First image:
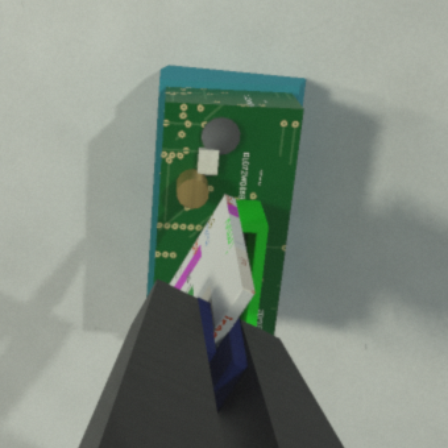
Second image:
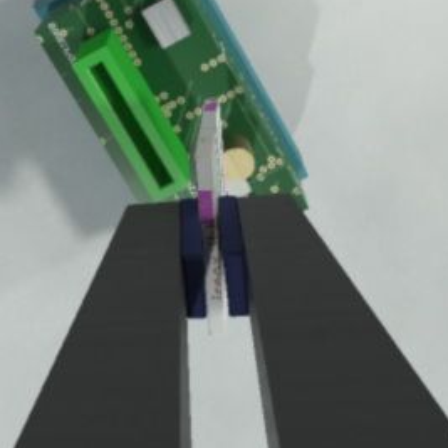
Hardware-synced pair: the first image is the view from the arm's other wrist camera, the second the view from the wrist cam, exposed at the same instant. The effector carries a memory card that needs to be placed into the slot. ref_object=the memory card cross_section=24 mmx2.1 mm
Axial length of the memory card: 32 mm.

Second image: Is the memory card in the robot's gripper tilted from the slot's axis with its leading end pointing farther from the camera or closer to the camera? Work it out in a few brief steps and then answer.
If it were straight, the memory card would be seen about 23° from end-on
It's seen about 18° from end-on
Its tail end leans 23 - 18 = 5° closer to the camera, so its leading end points farther from the camera
Answer: farther

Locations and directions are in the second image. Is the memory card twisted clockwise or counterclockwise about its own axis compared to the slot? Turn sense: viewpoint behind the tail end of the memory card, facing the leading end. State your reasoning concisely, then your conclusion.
Across its leading end, its midline runs from (211, 170) to (224, 169)
Matched to the slot, that would run from (212, 172) to (223, 167)
So it's rolled about 24° clockwise
Answer: clockwise

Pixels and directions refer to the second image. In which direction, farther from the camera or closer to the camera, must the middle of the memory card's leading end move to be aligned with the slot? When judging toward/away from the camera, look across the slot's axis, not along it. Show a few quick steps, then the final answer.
The second image: leading end at (217, 170), slot at (131, 126)
The first image: leading end at (198, 247), slot at (243, 289)
Let g be the gap along the axis, d the offset away from the second image's camera, and s the offset to the right in the second image
s ≈ 14.6 mm
In the second image it looks 4.6 mm out along the axis: 0.35 g + 0.93 d - 0.13 s = 4.6
In the first image it looks -9.2 mm out along the axis: 0.45 g - 0.61 d - 0.65 s = -9.2
Solving: g = 6.7 mm, d = 4.5 mm
Answer: closer
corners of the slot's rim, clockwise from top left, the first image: (242, 232), (256, 233), (244, 343), (231, 342)
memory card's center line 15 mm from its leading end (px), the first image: (202, 290)
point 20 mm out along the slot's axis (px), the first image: (253, 340)
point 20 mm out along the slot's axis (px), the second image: (123, 172)
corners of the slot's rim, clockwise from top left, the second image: (87, 69), (101, 61), (173, 181), (159, 188)
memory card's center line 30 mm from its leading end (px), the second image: (210, 243)
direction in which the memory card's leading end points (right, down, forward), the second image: [0.17, -0.23, 0.96]
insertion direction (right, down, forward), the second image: [0.10, -0.30, 0.95]
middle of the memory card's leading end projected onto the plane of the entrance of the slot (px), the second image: (216, 154)
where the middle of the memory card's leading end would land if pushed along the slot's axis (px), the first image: (197, 234)

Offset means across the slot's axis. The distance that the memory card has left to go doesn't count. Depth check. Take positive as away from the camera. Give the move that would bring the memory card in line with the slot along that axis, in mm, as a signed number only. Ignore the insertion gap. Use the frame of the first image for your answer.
+13.3

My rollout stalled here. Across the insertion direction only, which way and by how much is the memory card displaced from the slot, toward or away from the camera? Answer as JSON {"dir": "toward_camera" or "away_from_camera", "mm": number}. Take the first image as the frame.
{"dir": "toward_camera", "mm": 13.3}
